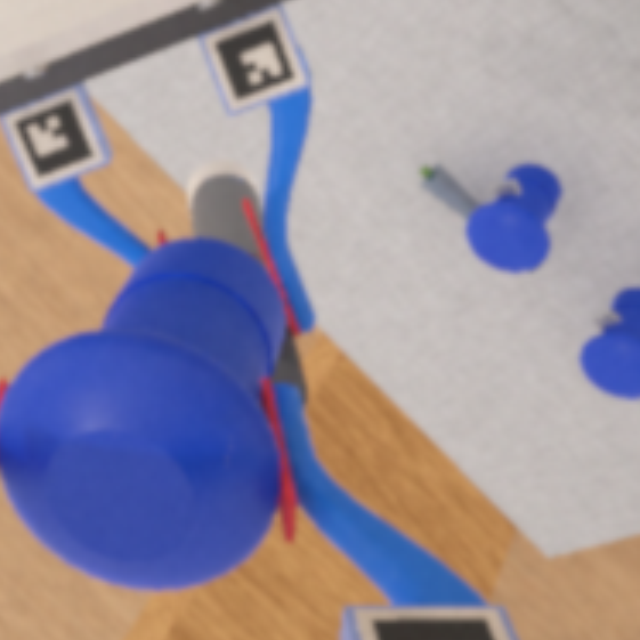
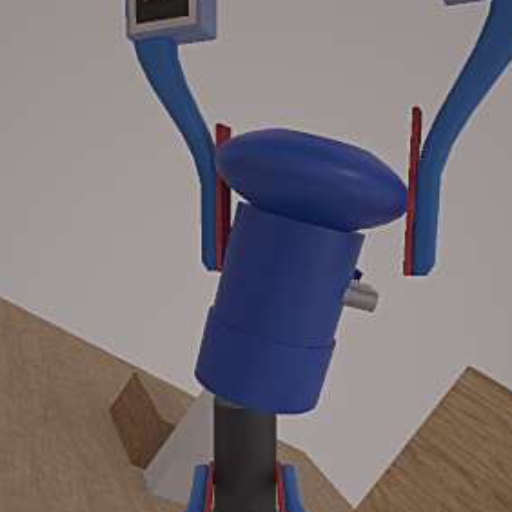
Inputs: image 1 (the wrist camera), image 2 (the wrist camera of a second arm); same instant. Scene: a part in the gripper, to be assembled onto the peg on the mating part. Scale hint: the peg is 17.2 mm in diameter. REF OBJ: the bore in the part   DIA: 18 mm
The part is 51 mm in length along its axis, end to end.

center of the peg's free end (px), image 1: (262, 395)
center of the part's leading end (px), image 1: (204, 311)
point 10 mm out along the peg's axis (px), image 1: (268, 426)
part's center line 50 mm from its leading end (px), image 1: (122, 490)
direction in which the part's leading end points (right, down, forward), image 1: [0.25, -0.34, 0.91]
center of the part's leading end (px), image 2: (255, 386)
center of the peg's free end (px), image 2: (245, 399)
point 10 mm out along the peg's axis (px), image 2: (245, 362)
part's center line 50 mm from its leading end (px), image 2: (320, 149)
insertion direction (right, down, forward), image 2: [0.00, 0.98, 0.21]
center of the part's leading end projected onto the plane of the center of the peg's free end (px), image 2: (255, 430)
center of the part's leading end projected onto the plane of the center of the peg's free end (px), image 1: (200, 284)
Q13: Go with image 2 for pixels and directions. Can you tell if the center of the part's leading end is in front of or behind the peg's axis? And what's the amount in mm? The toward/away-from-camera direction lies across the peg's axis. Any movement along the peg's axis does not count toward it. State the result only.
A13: in front, 25.7 mm
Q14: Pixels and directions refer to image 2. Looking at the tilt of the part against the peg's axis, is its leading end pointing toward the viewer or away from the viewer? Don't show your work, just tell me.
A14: away
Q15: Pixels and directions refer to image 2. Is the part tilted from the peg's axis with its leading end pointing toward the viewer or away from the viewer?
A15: away
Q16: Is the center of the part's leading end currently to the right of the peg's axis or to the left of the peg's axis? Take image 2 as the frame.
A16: right
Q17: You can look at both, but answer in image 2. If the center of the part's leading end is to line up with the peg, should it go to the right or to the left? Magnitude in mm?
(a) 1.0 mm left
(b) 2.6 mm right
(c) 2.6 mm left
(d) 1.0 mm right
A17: c
